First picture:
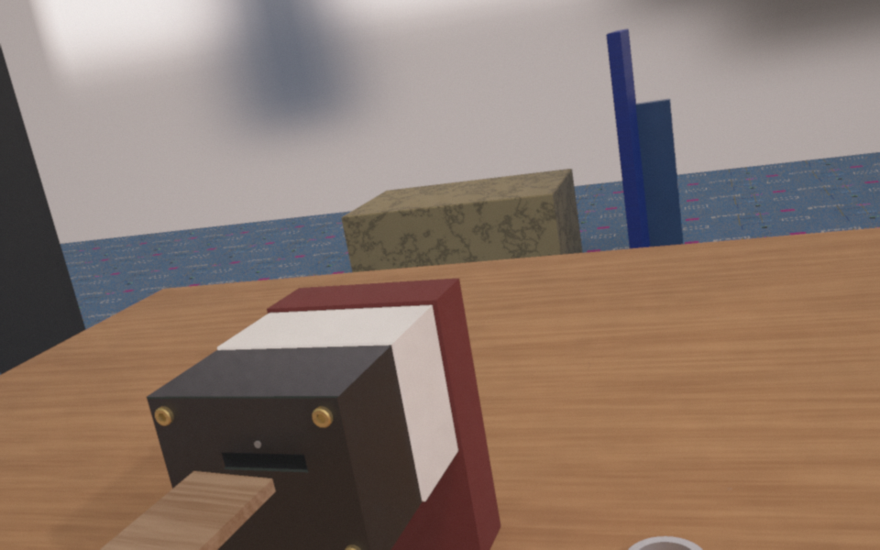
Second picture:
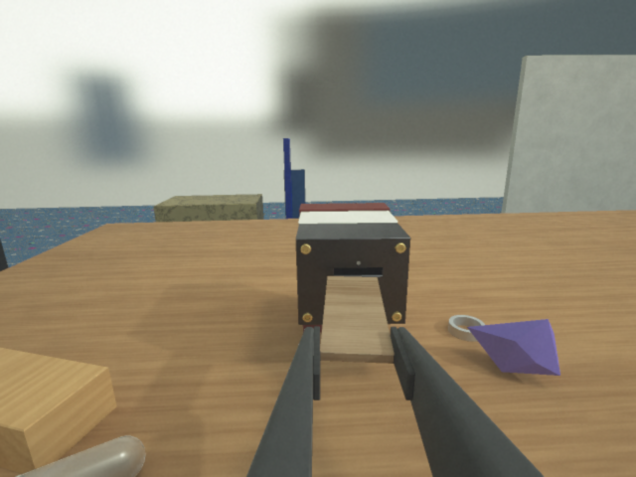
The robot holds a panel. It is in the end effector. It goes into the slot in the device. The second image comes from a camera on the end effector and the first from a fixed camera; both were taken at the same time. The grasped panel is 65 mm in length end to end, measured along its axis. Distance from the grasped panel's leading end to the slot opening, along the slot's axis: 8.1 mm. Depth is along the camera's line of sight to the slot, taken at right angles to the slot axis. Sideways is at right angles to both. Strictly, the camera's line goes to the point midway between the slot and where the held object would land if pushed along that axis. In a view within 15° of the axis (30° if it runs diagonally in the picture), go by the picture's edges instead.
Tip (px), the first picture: (234, 480)
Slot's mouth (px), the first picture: (262, 462)
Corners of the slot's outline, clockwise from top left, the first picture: (220, 453), (303, 456), (306, 470), (224, 467)
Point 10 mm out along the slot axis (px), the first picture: (242, 481)
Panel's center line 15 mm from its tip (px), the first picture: (198, 513)
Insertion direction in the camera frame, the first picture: [0.34, -0.30, 0.89]
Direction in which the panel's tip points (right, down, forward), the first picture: [0.39, -0.34, 0.86]
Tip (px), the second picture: (352, 279)
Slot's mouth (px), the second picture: (358, 272)
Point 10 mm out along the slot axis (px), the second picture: (360, 279)
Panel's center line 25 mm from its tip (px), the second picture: (353, 302)
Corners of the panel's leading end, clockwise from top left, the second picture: (327, 275), (377, 277), (376, 283), (327, 282)
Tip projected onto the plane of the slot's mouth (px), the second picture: (350, 274)
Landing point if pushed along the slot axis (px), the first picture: (250, 465)
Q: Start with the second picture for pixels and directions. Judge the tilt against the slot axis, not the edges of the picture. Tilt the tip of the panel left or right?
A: Left
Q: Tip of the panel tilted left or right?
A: Right
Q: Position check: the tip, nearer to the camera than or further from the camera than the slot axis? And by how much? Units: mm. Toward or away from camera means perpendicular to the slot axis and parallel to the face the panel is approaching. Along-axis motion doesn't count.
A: 0 mm
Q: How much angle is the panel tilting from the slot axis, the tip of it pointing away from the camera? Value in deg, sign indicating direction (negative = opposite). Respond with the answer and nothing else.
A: -1
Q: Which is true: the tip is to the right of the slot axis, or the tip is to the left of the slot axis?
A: Left
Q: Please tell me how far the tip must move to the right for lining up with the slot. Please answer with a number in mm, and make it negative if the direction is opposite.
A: 4
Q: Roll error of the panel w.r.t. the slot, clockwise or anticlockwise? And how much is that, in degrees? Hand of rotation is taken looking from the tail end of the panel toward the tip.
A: 1° clockwise
